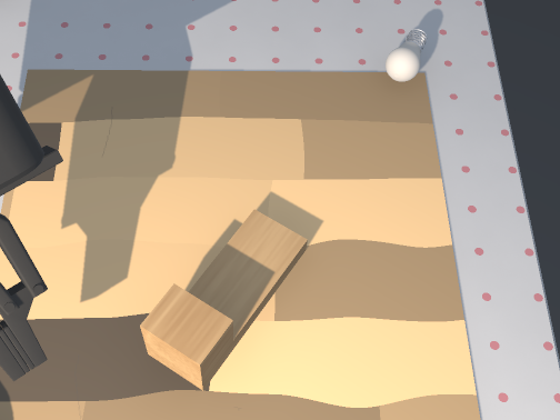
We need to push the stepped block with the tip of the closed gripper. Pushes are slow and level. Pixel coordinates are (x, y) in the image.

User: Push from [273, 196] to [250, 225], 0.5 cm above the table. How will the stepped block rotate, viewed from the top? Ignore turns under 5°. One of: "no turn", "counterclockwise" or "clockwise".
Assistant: no turn
